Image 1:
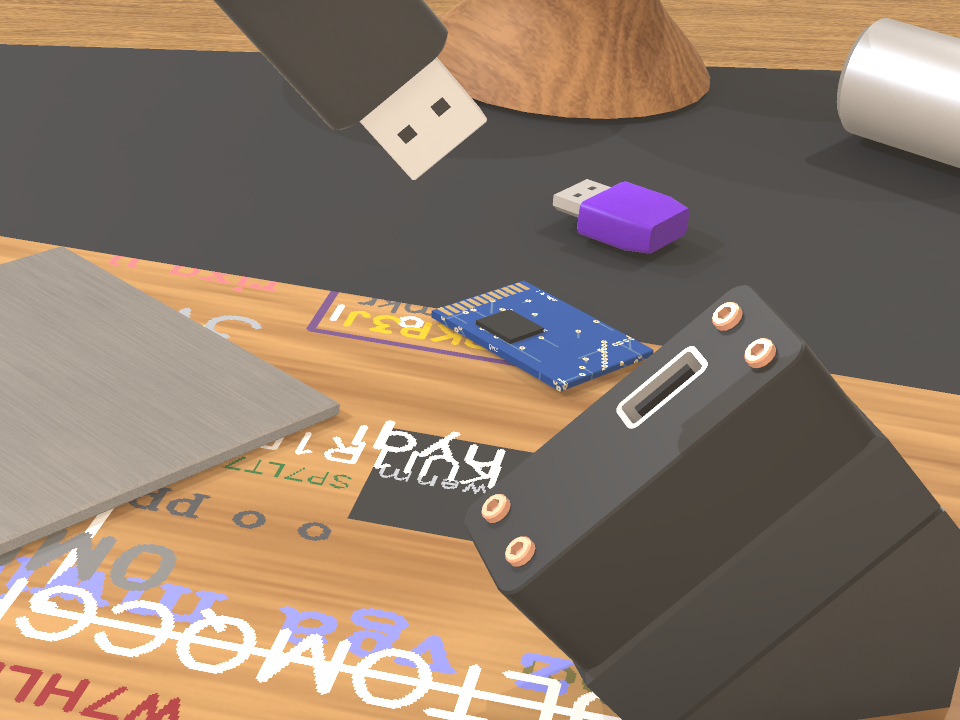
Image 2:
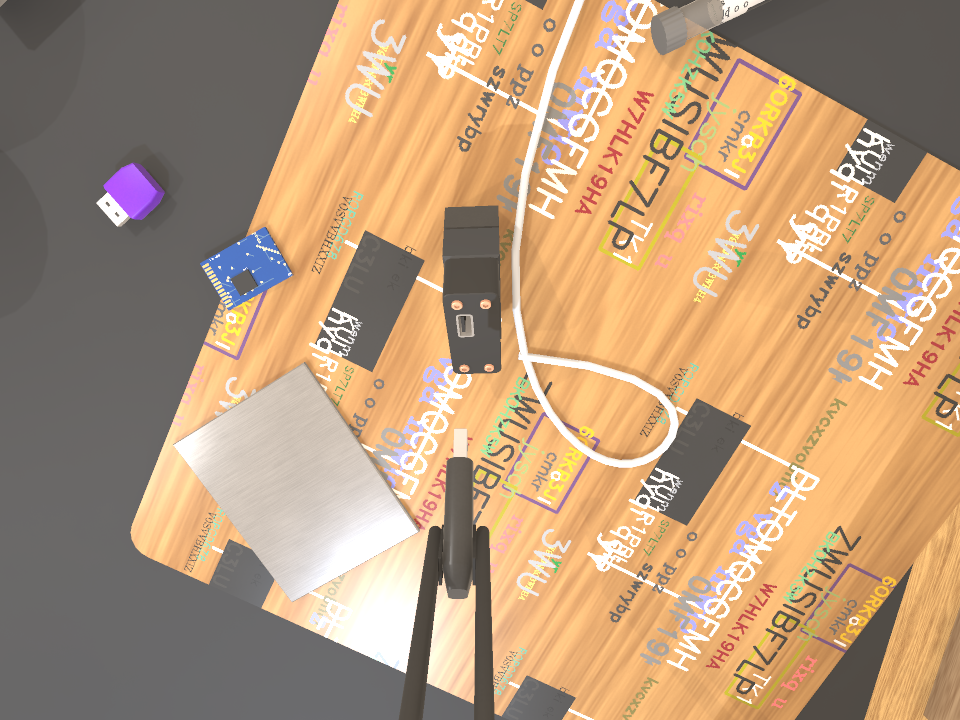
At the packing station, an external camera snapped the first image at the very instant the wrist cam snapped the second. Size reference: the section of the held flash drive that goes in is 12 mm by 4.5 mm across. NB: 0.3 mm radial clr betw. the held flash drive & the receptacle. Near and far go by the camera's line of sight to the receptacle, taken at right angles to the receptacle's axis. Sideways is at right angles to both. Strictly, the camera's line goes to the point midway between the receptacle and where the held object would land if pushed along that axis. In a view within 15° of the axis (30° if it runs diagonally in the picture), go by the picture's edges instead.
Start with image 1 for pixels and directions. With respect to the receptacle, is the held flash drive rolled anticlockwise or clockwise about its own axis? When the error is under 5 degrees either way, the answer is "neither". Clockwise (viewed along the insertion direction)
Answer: neither

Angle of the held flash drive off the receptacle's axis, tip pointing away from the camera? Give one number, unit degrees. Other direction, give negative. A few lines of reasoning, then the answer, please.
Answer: If it were straight, the held flash drive would be seen about 63° from end-on
It's seen about 63° from end-on
Its rear end leans 63 - 63 = 0°
Answer: 0

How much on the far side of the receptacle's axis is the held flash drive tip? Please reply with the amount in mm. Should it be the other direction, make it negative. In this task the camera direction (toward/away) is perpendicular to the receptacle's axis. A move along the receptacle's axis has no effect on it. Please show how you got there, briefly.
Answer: Image 1: tip at (446, 144), receptacle at (661, 387)
Image 2: tip at (461, 436), receptacle at (465, 326)
Let g be the gap along the axis, d the offset away from image 1's camera, and s the offset to the right in image 1
s ≈ -0.2 mm
In image 1 it looks 40.4 mm out along the axis: 0.8 g + 0.6 d = 40.4
In image 2 it looks -0.6 mm across the axis (right is positive): -0.99 d - 0.12 s = -0.6
Solving: g = 50.0 mm, d = 0.6 mm
Answer: 0.6
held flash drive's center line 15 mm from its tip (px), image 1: (373, 61)
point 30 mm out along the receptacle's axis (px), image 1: (540, 249)
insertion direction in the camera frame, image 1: [0.58, 0.61, 0.54]
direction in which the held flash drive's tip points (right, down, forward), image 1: [0.58, 0.61, 0.54]
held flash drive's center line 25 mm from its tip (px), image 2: (459, 505)
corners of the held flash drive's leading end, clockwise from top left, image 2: (454, 428), (467, 428), (467, 444), (455, 444)
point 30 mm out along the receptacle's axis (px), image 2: (463, 387)
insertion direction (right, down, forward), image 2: [0.00, -0.81, 0.59]
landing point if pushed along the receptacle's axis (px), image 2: (463, 326)
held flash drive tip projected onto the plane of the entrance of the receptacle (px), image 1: (658, 386)

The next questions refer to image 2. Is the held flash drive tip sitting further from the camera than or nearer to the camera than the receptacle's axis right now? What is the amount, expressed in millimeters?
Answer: 0.3 mm further
